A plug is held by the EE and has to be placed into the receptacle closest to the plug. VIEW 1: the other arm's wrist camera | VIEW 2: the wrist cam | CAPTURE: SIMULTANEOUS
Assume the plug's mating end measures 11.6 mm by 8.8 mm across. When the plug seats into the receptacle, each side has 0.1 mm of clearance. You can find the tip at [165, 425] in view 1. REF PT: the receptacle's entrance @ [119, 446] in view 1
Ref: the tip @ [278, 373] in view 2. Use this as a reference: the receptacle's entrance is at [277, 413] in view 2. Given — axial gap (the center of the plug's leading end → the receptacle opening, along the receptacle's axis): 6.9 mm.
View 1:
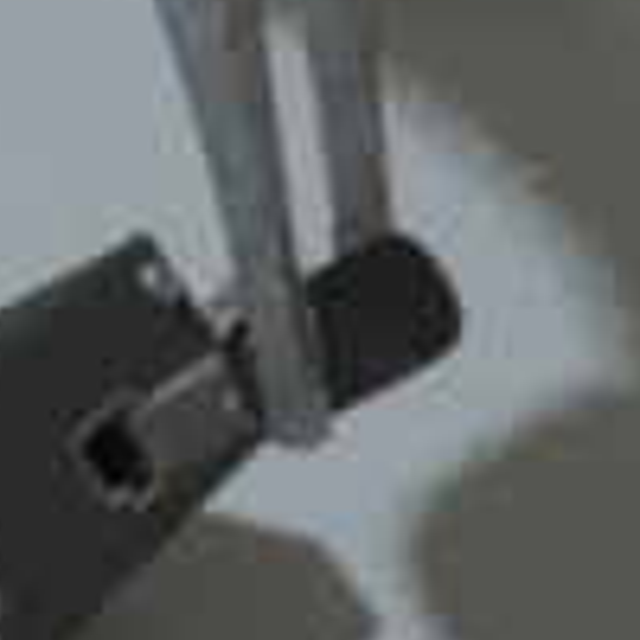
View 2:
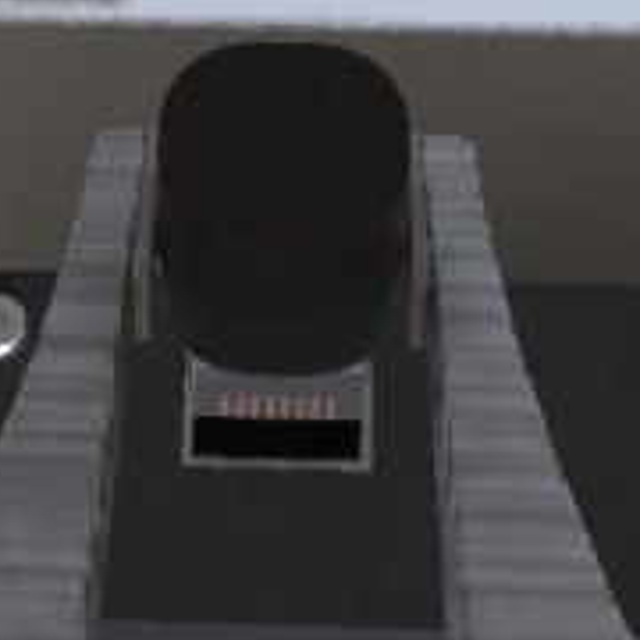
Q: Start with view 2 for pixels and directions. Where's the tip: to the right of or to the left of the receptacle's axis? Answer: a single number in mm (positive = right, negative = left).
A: 0.0
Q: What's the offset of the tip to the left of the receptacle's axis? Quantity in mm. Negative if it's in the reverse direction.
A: 0.0
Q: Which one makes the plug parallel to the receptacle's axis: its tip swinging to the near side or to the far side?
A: Near side
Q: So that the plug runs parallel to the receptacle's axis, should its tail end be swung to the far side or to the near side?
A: Far side
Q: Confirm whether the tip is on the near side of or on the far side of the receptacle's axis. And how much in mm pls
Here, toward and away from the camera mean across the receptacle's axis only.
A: 0.0 mm
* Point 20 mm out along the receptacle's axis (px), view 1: [260, 381]
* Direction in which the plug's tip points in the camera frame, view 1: [-0.56, 0.42, 0.71]
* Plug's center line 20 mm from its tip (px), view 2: [281, 246]
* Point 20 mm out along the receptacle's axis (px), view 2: [279, 285]
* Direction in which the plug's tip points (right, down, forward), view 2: [0.01, 0.49, 0.87]
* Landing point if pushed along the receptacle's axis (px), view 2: [277, 413]
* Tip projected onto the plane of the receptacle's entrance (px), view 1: [119, 446]
